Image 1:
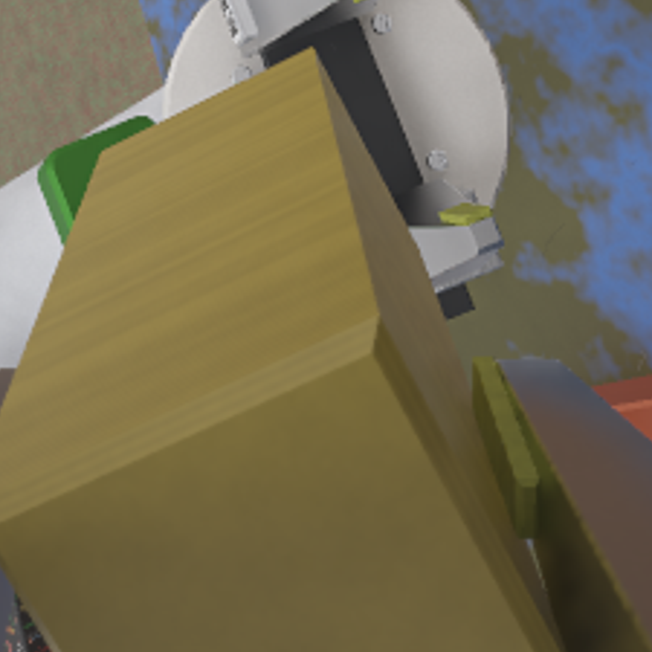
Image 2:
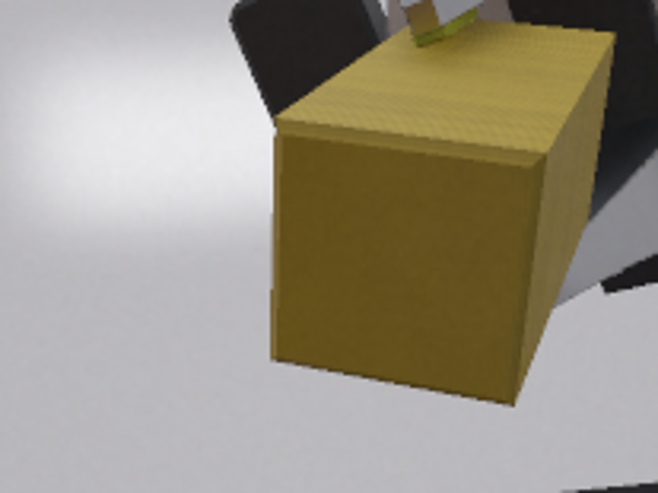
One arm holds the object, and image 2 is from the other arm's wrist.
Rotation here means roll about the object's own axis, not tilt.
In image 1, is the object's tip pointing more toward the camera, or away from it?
Away
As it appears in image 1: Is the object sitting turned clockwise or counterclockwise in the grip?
Counterclockwise
